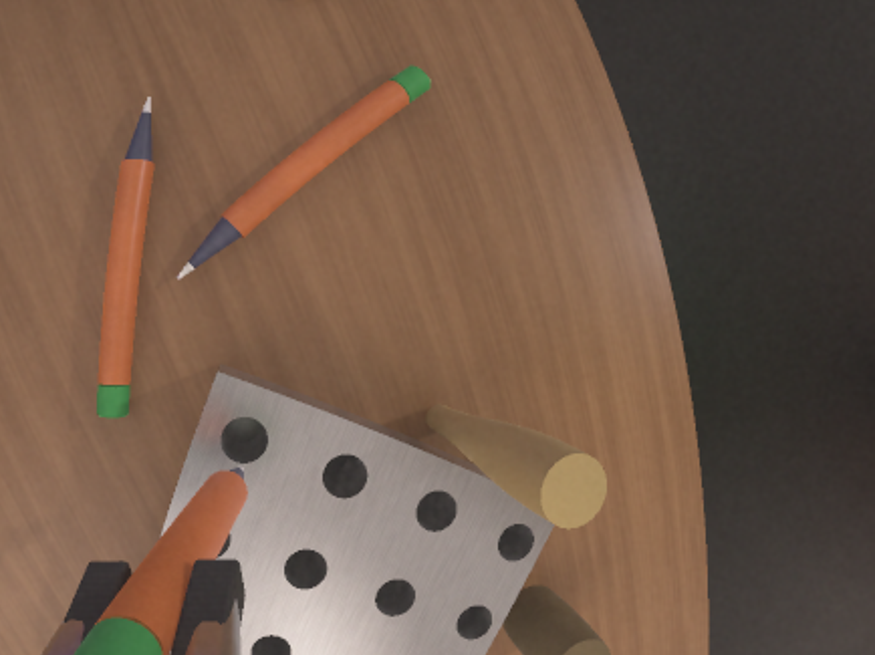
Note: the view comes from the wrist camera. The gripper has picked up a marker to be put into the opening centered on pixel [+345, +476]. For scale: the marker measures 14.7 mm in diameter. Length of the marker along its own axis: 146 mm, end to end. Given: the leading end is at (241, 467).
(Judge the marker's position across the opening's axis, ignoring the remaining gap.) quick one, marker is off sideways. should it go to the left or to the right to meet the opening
to the right

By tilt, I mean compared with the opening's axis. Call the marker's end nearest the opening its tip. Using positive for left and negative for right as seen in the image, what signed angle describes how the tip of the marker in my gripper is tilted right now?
-10°

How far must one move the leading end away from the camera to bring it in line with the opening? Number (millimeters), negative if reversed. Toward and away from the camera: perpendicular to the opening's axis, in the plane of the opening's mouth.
21.0

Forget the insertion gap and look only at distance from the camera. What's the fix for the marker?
Move it away from the camera.

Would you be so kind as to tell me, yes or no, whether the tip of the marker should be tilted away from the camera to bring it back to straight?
No

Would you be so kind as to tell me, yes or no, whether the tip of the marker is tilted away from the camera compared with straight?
Yes
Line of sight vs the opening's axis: 18 deg

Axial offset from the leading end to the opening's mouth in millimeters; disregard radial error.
Hard to tell at this size: probably 0 to 21 mm. A closer look would help.
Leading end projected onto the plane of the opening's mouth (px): (241, 463)
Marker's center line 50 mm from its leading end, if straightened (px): (244, 507)
